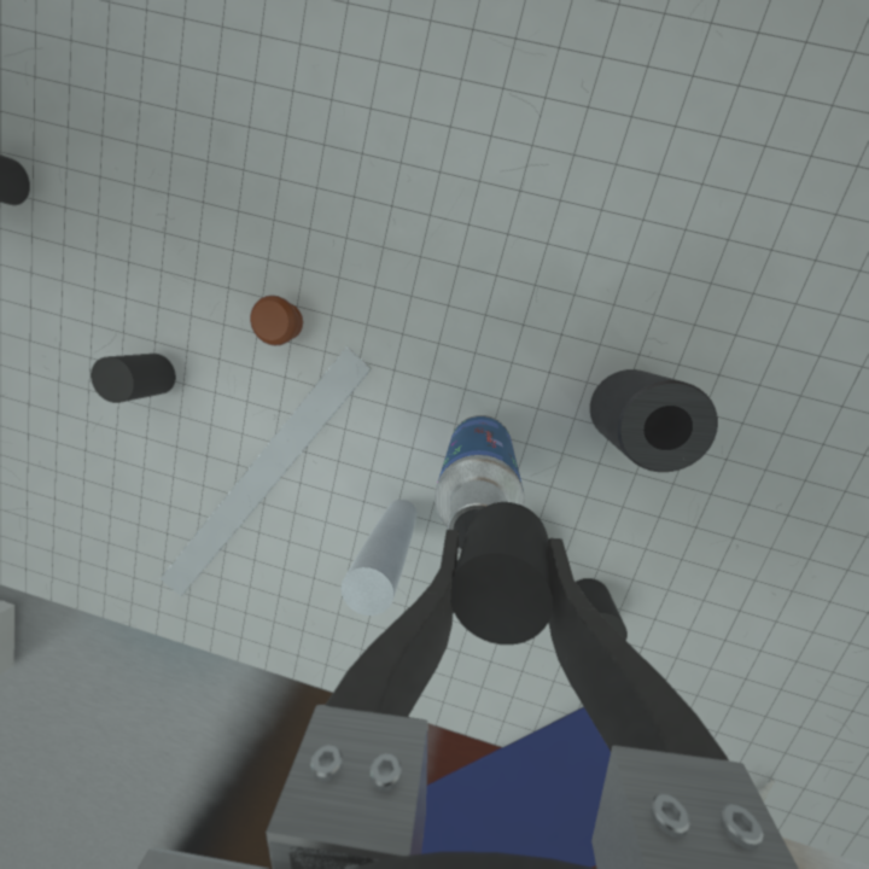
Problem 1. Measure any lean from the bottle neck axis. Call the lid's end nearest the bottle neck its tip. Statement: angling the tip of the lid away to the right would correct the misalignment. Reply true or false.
false

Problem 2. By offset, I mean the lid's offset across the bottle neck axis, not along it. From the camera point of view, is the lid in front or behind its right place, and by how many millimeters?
Behind, 0.9 mm

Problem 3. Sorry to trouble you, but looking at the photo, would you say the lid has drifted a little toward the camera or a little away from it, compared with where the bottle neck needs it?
away

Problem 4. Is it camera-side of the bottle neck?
No.

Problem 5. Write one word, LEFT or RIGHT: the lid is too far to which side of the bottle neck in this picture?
RIGHT

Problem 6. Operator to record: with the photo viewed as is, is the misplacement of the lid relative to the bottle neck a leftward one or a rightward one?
Rightward
